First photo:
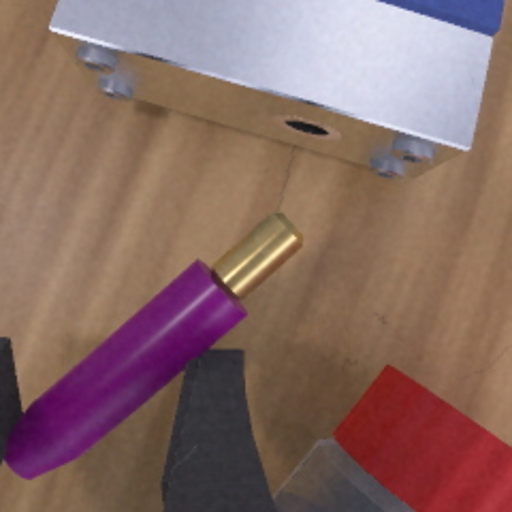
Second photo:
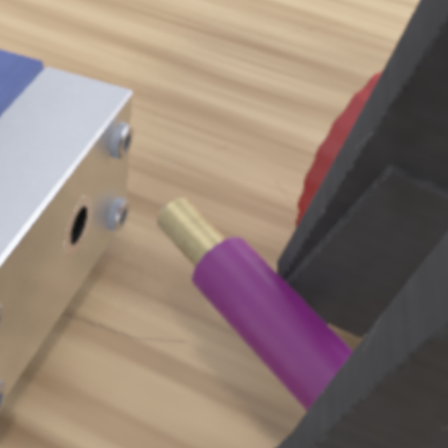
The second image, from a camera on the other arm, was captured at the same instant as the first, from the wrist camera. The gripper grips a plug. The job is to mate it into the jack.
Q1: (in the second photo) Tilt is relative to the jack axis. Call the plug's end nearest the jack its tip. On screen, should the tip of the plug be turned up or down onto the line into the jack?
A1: down

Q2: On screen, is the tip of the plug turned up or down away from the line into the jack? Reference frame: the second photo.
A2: up

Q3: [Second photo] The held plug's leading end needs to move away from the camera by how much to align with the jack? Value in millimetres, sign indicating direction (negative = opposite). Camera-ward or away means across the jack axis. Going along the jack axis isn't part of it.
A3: 4

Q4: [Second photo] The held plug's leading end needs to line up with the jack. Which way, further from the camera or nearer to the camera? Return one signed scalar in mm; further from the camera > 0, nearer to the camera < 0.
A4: 4

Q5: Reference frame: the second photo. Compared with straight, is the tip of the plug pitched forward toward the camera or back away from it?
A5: The tip is pitched back away from the camera.

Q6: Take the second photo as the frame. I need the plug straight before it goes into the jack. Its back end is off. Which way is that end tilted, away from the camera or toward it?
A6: Toward the camera.
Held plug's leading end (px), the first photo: [292, 224]
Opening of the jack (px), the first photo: [306, 127]
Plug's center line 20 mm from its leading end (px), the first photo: [166, 336]
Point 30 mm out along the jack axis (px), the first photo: [242, 352]
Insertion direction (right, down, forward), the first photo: [0.27, -0.94, 0.21]
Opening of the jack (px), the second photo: [78, 225]
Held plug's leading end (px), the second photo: [170, 209]
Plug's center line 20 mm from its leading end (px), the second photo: [263, 310]
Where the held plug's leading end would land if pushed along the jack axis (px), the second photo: [82, 182]
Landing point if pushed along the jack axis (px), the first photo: [322, 118]
